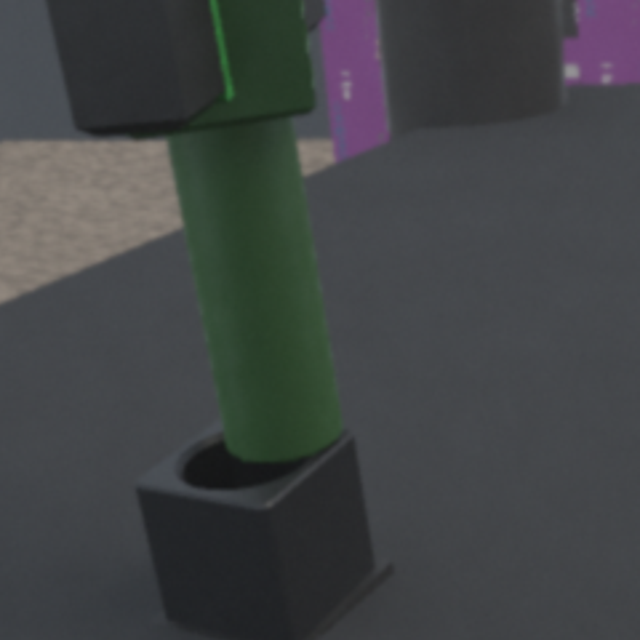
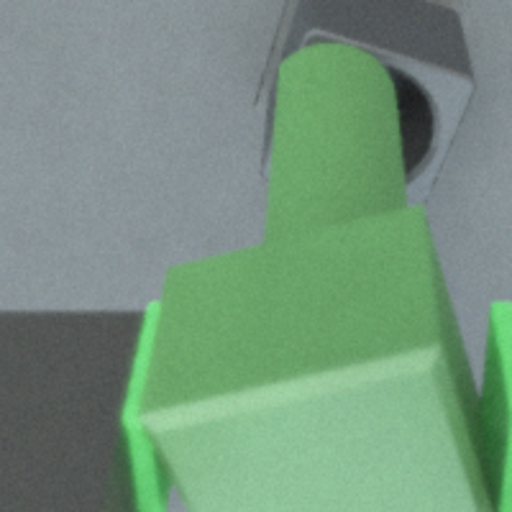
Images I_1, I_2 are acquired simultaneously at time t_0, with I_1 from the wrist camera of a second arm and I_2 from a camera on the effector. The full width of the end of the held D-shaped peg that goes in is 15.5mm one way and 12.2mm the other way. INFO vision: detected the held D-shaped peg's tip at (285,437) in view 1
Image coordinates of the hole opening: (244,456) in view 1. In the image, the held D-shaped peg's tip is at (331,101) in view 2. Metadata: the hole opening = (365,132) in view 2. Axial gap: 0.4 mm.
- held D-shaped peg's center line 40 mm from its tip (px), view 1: (231,141)
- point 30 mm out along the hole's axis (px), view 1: (201,237)
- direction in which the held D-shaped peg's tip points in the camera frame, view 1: [0.14, 0.91, 0.39]
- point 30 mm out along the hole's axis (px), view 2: (373,274)
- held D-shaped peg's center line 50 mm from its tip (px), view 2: (331,374)
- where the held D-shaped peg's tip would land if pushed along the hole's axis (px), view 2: (331,99)
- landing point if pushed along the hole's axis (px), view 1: (285,440)
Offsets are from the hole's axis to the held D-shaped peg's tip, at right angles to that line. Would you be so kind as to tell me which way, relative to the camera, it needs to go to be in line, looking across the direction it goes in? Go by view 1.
Toward the camera
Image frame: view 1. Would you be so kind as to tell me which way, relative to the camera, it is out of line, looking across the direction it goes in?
Away from the camera
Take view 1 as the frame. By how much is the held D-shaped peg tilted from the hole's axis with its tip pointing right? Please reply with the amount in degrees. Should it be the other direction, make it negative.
-0.2
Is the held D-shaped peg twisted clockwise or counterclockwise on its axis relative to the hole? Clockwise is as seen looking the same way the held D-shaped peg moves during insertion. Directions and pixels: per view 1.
counterclockwise
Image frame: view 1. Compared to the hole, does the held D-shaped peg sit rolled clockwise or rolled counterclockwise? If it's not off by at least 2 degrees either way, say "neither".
counterclockwise
